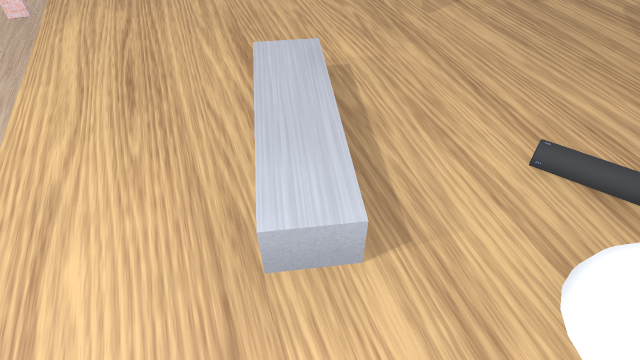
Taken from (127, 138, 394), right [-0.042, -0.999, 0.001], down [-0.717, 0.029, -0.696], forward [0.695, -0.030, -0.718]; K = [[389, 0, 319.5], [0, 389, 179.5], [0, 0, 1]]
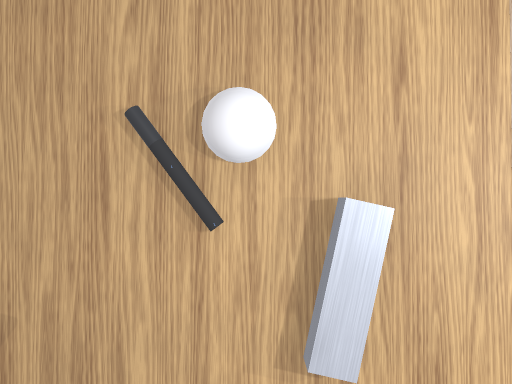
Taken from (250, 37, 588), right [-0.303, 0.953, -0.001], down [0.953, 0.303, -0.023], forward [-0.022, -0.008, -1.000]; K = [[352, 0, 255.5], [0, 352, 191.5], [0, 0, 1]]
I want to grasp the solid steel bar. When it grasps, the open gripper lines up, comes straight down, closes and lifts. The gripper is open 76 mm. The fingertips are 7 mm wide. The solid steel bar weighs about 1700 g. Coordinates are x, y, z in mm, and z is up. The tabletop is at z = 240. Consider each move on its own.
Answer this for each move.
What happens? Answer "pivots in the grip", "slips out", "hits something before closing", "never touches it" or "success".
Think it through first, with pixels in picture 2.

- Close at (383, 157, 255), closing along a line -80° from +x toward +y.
Open fingertips: (295, 368) and (375, 379)
Their height above the table: 15 mm
Way in: clear.
The fingers overlap it by 16 mm from their tips.
They meet a corner or a slope.
That's too steep for friction to hold.
Answer: slips out

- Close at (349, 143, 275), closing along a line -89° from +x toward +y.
Open fingertips: (295, 331) and (377, 357)
Their height above the table: 35 mm
Way in: clear.
Between the pads: nothing. They close 4 mm short of it.
Answer: never touches it
